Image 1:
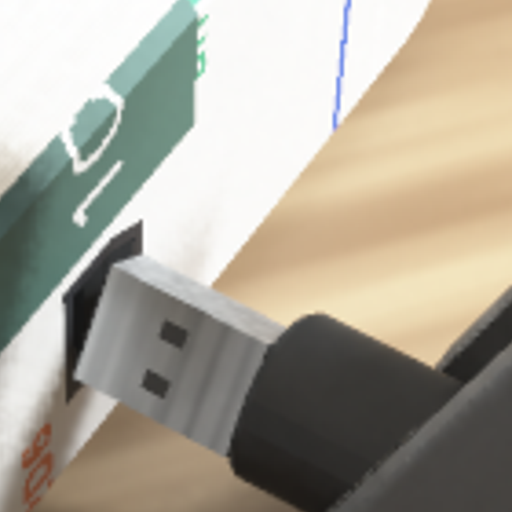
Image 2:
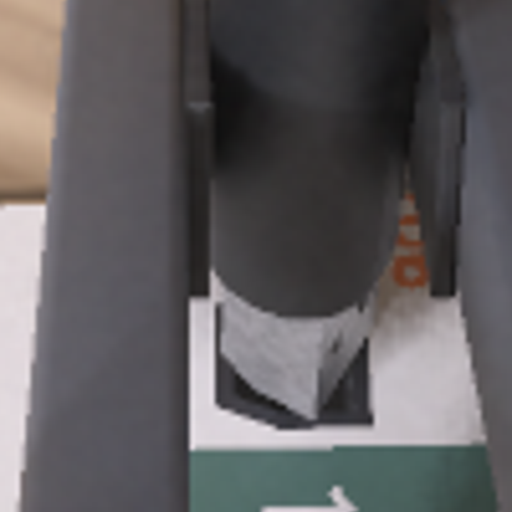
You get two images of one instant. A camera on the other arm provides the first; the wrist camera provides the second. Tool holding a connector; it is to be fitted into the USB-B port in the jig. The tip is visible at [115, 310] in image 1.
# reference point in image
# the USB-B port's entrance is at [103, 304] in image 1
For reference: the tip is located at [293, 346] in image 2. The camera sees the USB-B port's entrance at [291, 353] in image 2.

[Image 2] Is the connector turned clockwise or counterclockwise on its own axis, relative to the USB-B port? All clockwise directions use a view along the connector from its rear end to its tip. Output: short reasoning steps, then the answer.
Across its tip, its midline runs from [243, 320] to [344, 373]
Matched to the USB-B port, that would run from [235, 346] to [351, 346]
So it's rolled about 31° clockwise
=> Clockwise
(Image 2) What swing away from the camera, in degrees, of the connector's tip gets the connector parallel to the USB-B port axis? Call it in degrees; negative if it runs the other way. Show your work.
If it were straight, the connector would be seen about 29° from end-on
It's seen about 31° from end-on
Its rear end leans 31 - 29 = 2° away from the camera, so its tip points towards the camera
=> 2
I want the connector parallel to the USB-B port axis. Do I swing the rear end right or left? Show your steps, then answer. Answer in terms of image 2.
Tip at [293, 346]
30 mm back along its center line: [315, 50]
If it were straight, that would be at [294, 66]
The difference has a component of 21.5 px right
At about 18.91 px/mm, that's 21.5 / 18.91 = 1.1 mm
Its rear end leans asin(1.1 / 30) = 2° that way, so its tip points left
=> Left
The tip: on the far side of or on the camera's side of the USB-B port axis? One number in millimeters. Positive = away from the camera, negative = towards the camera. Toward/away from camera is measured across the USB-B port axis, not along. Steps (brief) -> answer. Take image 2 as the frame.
Image 2: tip at [293, 346], USB-B port at [291, 353]
Image 1: tip at [115, 310], USB-B port at [103, 304]
Let g be the gap along the axis, d the offset away from image 2's camera, and s the offset to the right in image 2
s ≈ 0.1 mm
In image 2 it looks 0.4 mm out along the axis: 0.48 g + 0.88 d = 0.4
In image 1 it looks 0.9 mm out along the axis: 0.93 g + 0.27 d - 0.24 s = 0.9
Solving: g = 1.0 mm, d = -0.1 mm
=> -0.1
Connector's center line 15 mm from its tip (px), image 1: [313, 412]
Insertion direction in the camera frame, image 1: [-0.86, -0.43, 0.28]
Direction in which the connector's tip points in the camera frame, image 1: [-0.84, -0.48, 0.27]
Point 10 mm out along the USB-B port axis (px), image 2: [292, 271]
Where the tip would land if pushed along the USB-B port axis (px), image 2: [293, 354]
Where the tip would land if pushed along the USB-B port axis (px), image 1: [103, 304]
